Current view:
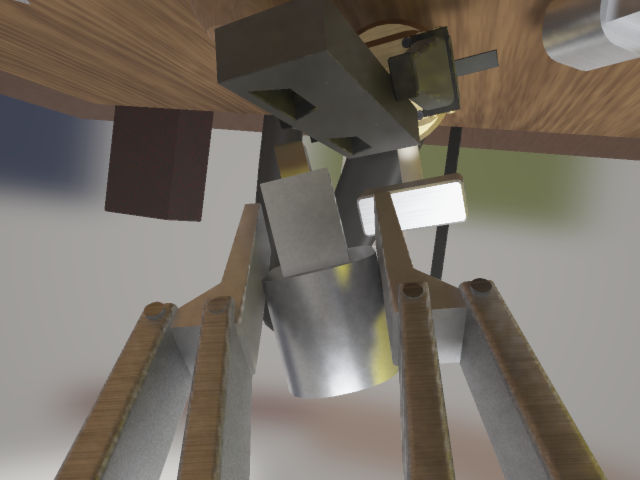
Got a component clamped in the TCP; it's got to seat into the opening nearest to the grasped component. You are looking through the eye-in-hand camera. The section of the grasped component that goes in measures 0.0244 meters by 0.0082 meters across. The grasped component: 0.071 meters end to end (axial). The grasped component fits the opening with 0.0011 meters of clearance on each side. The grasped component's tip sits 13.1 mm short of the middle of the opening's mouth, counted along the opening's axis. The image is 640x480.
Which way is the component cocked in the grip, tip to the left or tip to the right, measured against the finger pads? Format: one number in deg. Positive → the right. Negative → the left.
-9
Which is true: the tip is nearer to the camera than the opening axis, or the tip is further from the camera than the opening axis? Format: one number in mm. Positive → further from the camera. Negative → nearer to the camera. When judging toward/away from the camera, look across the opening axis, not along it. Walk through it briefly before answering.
Tip at (291, 146), opening at (288, 103)
Gap along the axis ≈ 13.1 mm
Pushed straight in, it lands at (288, 106)
Its miss has a component of 2.7 px further from the camera
Scale that way ≈ 1.25 px/mm
Offset = 2.7 / 1.25 = 2.2 mm
Final answer: 2.2
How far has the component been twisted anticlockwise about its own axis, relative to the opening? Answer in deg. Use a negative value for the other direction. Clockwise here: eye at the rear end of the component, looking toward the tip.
-21
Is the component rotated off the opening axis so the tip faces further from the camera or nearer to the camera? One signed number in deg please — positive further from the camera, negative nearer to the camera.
-9
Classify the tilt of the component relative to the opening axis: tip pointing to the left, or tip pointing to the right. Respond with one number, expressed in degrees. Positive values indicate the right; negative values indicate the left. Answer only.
-10
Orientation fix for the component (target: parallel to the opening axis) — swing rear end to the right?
No
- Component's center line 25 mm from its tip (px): (310, 224)
